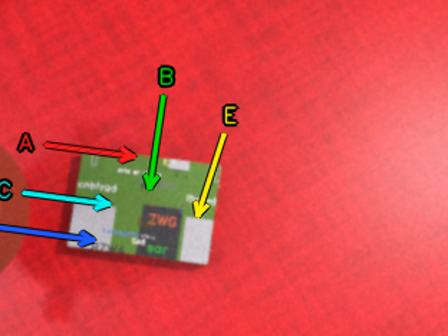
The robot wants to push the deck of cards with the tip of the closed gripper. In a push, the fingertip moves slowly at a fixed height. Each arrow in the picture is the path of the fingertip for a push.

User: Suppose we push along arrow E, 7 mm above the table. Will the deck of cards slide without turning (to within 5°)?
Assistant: No.
